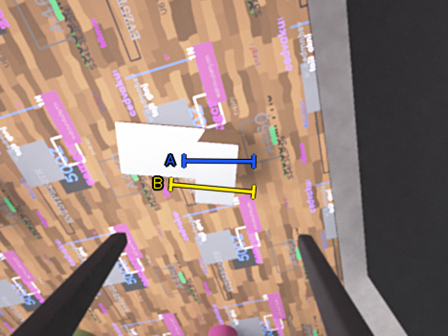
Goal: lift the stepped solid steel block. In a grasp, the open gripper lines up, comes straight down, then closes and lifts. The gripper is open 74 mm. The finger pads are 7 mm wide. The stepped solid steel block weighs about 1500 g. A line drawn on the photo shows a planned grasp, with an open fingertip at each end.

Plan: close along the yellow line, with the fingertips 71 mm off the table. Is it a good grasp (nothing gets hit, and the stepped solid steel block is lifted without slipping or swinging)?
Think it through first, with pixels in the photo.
Open fingertips: (170, 184) and (253, 192)
Way in: clear.
Between the pads: nothing. They close 5 mm short of it.
Answer: No.
